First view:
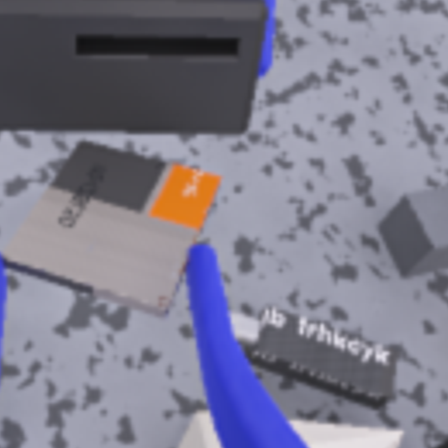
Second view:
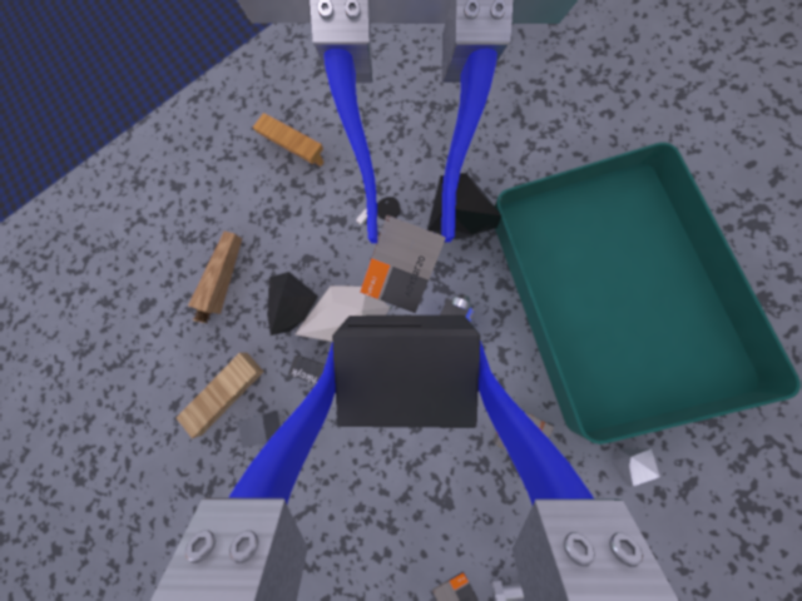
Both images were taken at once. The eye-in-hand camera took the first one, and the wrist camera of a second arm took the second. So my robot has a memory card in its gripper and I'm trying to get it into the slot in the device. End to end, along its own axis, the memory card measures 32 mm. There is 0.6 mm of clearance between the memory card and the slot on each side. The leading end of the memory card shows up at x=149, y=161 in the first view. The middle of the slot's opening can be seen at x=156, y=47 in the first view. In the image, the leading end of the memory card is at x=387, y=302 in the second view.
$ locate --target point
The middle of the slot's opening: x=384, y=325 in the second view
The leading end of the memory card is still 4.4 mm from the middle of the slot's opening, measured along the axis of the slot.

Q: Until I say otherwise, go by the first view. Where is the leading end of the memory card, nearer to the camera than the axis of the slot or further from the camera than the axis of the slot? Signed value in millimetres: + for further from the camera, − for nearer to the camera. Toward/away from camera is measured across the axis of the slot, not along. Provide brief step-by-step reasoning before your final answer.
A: The first view: leading end at x=149, y=161, slot at x=156, y=47
The second view: leading end at x=387, y=302, slot at x=384, y=325
Let g be the gap along the axis, d the offset away from the first view's camera, and s the offset to the right in the first view
s ≈ -3.9 mm
In the first view it looks 18.1 mm out along the axis: 0.48 g + 0.88 d + 0.03 s = 18.1
In the second view it looks 9.1 mm out along the axis: 0.97 g + 0.26 d - 0.03 s = 9.1
Solving: g = 4.3 mm, d = 18.3 mm
Answer: 18.3

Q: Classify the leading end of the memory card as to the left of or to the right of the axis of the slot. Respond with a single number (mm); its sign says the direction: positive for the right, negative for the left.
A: -3.9

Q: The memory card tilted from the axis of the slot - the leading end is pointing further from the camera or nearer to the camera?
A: Further

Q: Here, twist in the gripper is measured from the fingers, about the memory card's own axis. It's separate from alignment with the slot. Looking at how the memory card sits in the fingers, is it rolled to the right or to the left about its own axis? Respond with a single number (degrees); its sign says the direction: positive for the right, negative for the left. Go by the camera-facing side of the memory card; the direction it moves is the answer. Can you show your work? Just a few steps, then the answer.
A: Across its leading end, its midline runs from x=81, y=143 to x=221, y=181
Square in the fingers, that would run from x=81, y=149 to x=221, y=174
So it's rolled about 6° to the right
Answer: 6

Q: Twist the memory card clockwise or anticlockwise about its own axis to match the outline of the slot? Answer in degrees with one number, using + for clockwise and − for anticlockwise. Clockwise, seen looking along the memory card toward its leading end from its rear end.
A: -2
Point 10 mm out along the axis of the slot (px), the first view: x=162, y=80
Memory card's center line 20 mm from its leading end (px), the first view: x=109, y=234
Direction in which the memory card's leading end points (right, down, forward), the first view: [0.38, -0.52, 0.77]
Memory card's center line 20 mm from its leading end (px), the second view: x=405, y=255
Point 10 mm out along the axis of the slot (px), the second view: x=383, y=296
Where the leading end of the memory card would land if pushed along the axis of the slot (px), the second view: x=388, y=313
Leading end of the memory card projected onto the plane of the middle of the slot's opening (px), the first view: x=147, y=146

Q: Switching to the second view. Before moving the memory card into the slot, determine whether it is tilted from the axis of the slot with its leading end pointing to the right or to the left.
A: Left

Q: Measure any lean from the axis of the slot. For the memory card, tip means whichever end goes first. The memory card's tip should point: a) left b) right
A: b
